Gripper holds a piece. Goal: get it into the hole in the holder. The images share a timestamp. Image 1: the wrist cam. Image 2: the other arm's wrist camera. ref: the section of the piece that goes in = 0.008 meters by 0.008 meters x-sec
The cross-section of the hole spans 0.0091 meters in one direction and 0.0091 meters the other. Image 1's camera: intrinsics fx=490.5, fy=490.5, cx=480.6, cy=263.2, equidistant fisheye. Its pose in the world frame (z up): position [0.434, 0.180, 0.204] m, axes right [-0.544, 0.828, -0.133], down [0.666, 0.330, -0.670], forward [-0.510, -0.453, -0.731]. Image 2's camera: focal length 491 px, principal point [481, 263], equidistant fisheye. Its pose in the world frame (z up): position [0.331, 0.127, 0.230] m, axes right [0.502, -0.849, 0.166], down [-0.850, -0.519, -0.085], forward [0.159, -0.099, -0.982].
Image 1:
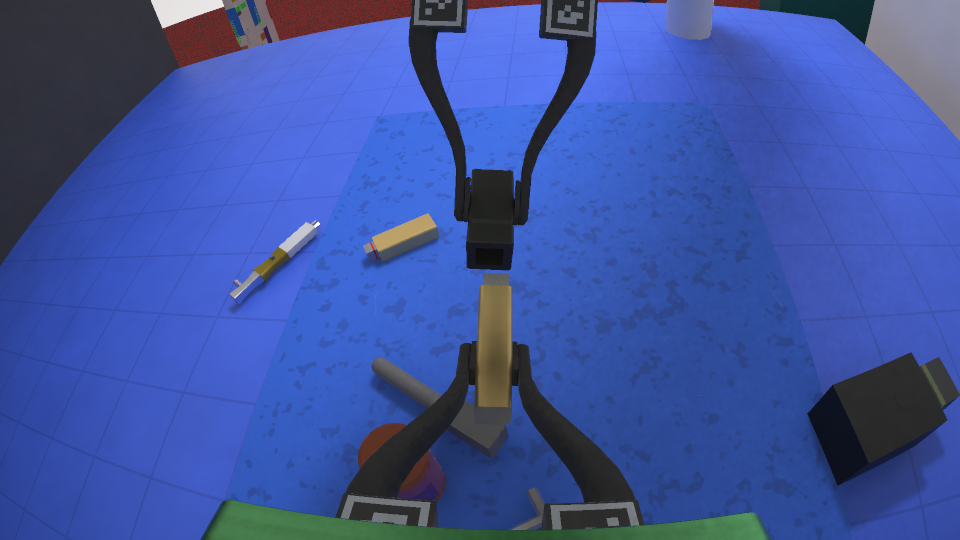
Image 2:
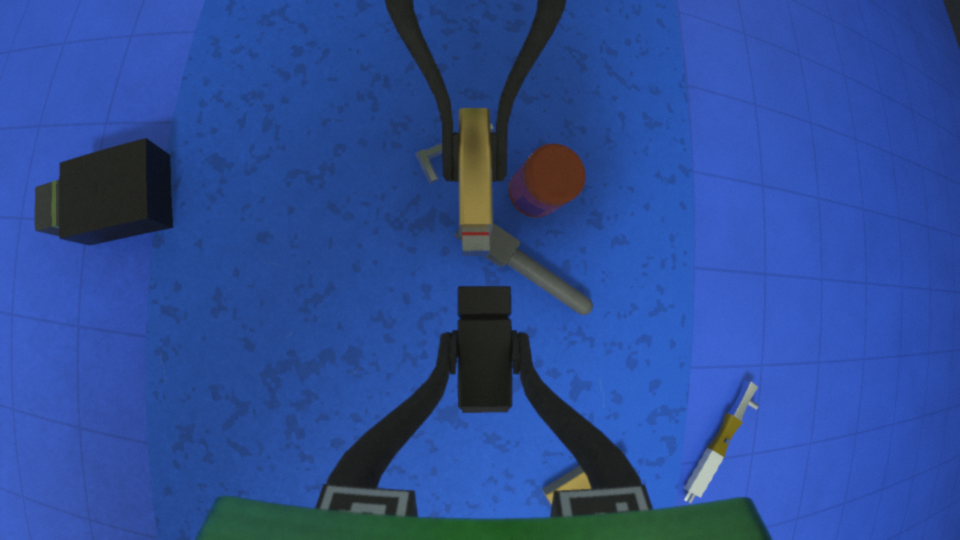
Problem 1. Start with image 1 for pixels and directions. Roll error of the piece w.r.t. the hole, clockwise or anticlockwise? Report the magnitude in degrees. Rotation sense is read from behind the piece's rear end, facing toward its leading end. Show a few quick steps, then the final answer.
Across its leading end, its midline runs from [483, 280] to [508, 280]
Matched to the hole, that would run from [483, 279] to [508, 280]
So it's rolled about 2° anticlockwise
Answer: anticlockwise, 2°
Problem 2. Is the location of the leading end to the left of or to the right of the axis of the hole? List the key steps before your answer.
Leading end at [495, 280], hole at [489, 256]
Gap along the axis ≈ 10.6 mm
Pushed straight in, it lands at [496, 253]
Its miss has a component of 7.2 px to the right
Scale that way ≈ 3.02 px/mm
Offset = 7.2 / 3.02 = 2.4 mm
Answer: right
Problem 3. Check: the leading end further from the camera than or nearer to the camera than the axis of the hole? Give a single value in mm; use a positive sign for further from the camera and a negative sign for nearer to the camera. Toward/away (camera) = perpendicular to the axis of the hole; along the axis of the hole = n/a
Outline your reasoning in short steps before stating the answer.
Image 1: leading end at [495, 280], hole at [489, 256]
Image 2: leading end at [475, 253], hole at [483, 289]
Let g be the gap along the axis, d the offset away from image 1's camera, and s the offset to the right in image 1
s ≈ 2.4 mm
In image 1 it looks 7.4 mm out along the axis: 0.8 g + 0.6 d - 0.01 s = 7.4
In image 2 it looks 10.8 mm out along the axis: 0.99 g - 0.14 d = 10.8
Solving: g = 10.7 mm, d = -1.8 mm
Answer: -1.8
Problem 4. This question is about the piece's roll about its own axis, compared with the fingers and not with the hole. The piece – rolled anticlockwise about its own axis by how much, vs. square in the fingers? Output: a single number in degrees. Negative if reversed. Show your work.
Across its leading end, its midline runs from [483, 280] to [508, 280]
Square in the fingers, that would run from [483, 280] to [508, 280]
So it's rolled about 0°
Answer: 0
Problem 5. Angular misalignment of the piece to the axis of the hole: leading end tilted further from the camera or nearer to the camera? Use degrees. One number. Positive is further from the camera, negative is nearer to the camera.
0
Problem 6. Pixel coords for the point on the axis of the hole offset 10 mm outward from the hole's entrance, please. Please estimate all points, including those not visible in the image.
[488, 281]
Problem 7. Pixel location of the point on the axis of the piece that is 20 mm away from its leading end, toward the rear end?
[494, 336]
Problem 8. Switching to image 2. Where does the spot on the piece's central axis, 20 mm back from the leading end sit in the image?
[474, 190]
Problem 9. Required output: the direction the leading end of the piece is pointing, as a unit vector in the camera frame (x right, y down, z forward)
[0.02, 0.98, -0.19]
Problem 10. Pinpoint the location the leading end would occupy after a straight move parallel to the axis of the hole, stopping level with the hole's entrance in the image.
[475, 288]
